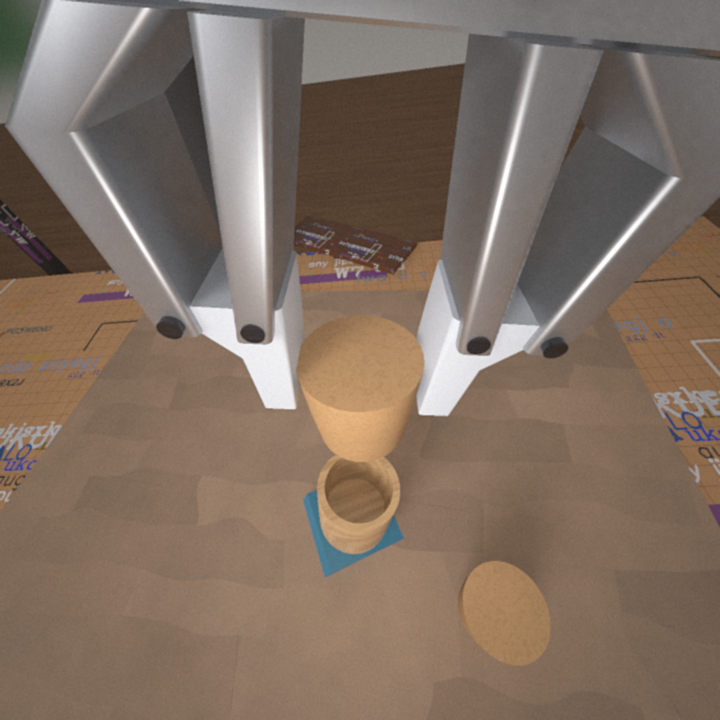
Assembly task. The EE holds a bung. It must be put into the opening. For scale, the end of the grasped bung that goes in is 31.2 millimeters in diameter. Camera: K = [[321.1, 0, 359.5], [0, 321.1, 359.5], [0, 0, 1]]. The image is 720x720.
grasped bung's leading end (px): [362, 421]
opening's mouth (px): [358, 486]
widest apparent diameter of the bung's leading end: 85 px
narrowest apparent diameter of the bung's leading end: 74 px
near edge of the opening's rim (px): [353, 523]
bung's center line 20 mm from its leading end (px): [360, 385]
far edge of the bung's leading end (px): [367, 387]
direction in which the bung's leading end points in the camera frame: [0.03, 0.66, 0.75]
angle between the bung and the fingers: 5 degrees
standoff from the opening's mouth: 57.0 mm
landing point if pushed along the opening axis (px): [353, 484]
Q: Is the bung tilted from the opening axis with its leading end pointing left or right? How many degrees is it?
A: 5 degrees right
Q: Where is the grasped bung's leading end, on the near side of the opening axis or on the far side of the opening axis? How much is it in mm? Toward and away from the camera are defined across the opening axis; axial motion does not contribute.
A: 0.2 mm to the far side
